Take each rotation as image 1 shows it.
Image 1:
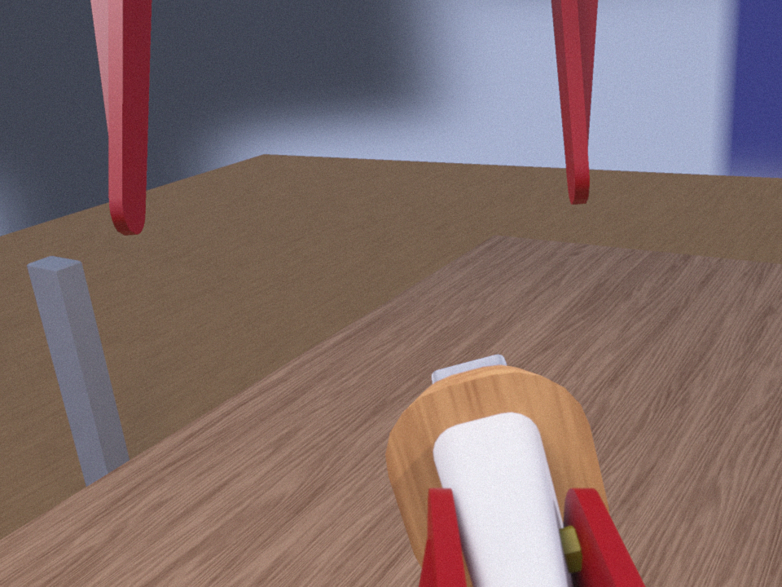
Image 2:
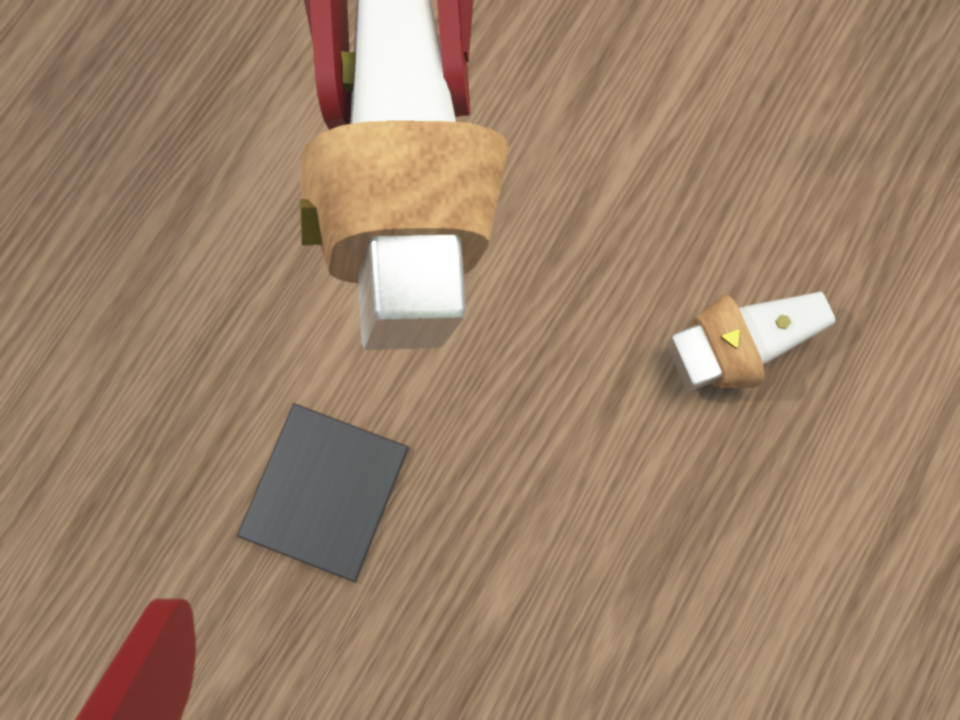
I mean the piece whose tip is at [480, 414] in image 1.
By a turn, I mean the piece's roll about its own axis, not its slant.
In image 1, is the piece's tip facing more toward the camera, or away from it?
away
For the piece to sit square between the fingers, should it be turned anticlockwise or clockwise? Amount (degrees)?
clockwise, 16 degrees
